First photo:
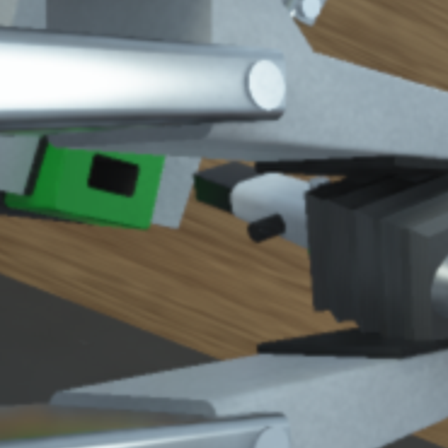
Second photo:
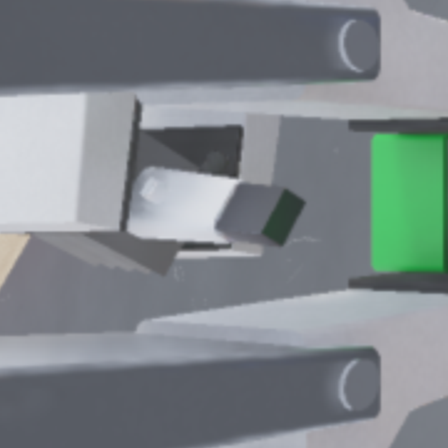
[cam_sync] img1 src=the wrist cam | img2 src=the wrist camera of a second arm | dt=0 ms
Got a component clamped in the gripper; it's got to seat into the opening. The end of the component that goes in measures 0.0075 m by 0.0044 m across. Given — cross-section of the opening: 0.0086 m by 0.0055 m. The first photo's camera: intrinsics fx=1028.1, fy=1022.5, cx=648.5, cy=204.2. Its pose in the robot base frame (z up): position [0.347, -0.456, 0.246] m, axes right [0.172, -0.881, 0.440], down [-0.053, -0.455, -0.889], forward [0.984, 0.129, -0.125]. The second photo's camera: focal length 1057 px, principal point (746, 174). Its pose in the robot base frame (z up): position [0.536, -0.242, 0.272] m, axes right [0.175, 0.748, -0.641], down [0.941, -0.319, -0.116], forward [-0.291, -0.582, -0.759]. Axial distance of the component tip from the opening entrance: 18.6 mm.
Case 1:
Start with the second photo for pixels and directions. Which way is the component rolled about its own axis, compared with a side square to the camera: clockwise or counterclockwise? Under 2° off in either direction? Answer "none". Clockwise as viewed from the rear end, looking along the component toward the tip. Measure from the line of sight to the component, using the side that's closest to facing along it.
Counterclockwise

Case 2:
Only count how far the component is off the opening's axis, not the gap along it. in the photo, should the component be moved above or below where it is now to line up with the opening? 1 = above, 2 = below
1

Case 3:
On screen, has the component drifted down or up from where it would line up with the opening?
Down
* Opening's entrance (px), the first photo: (114, 175)
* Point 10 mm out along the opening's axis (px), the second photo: (340, 200)
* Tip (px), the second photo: (284, 217)

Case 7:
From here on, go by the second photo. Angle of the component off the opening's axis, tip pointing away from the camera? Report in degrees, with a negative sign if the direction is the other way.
-11.2
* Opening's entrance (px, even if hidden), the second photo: (403, 201)

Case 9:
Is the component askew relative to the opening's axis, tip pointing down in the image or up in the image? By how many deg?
Down, 3.7°
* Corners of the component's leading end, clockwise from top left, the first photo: (191, 172), (235, 159), (238, 186), (194, 200)
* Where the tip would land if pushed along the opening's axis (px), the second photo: (399, 218)
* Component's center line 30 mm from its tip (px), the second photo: (150, 202)

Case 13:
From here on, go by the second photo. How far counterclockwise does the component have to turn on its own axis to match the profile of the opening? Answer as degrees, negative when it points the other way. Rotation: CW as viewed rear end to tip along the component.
-29.7
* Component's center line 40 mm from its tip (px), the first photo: (410, 250)

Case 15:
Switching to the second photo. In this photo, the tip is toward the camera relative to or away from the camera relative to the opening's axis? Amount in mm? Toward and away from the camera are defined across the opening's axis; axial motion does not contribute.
Toward, 0.8 mm
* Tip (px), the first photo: (215, 180)
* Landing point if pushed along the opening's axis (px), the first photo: (127, 173)
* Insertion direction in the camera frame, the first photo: [-0.91, -0.06, 0.41]
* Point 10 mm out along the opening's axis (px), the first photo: (160, 179)

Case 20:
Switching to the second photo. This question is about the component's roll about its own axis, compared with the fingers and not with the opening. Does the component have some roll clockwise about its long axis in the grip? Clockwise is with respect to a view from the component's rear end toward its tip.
No

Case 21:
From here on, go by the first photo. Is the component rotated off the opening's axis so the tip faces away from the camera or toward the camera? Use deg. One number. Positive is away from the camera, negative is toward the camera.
5.1

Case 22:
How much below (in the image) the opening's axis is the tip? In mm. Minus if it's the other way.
-0.5

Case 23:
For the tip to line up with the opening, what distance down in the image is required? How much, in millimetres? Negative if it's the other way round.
0.5
